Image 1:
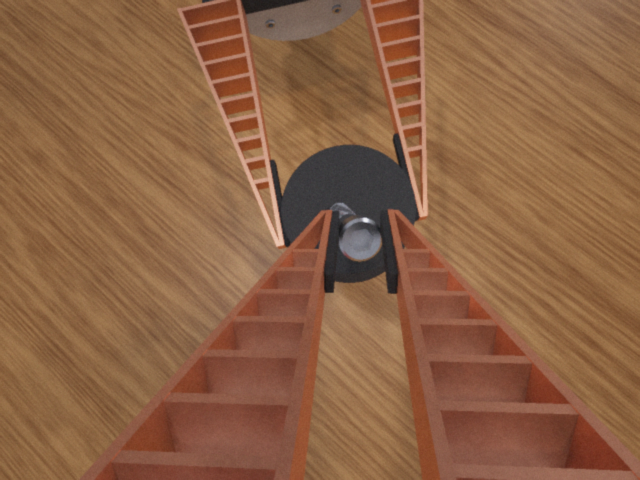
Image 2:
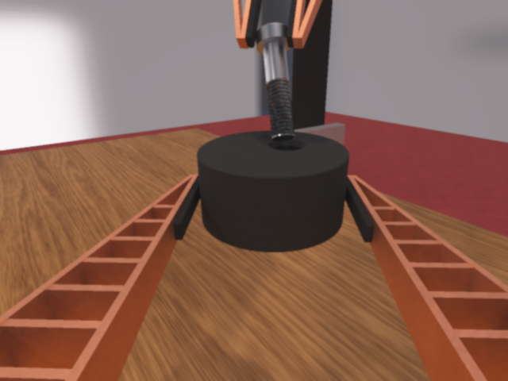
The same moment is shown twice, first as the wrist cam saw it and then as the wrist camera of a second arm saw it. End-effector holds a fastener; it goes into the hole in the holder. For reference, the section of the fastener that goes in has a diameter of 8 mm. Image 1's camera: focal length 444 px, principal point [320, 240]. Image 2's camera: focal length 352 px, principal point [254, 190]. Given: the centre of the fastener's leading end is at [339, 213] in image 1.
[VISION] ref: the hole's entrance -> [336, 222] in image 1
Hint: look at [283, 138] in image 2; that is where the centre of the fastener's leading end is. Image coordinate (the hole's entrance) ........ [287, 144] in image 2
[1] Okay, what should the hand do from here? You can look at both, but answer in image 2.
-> Tilt the fastener's tail end 7.0° right and 30.1° toward the camera, pivoting on its tip. Move the fastener 0.14 cm right and 0.22 cm away from the camera. Then guide it straight in.
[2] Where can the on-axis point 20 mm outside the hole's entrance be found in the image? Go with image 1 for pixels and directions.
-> [333, 204]
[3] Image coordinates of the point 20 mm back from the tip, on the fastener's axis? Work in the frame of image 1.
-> [349, 226]
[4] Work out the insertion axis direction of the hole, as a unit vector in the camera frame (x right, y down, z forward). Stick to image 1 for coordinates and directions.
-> [0.08, 0.24, 0.97]
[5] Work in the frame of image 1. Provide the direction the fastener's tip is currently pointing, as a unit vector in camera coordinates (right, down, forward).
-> [-0.12, -0.25, 0.96]
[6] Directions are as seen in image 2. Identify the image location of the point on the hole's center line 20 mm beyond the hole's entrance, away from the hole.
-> [288, 84]
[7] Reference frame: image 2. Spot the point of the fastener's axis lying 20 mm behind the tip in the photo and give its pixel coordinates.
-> [277, 80]
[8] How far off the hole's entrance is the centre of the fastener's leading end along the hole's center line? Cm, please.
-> 0.29 cm
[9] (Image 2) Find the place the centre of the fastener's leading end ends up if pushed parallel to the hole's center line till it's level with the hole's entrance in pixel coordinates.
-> [283, 146]
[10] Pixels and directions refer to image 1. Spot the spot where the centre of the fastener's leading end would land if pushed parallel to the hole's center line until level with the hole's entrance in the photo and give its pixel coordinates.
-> [339, 215]
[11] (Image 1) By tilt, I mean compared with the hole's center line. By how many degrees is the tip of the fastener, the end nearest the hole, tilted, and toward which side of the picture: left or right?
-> 7.4° to the left
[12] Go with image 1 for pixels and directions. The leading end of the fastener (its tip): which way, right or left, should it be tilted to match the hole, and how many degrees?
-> Right, 7.4°
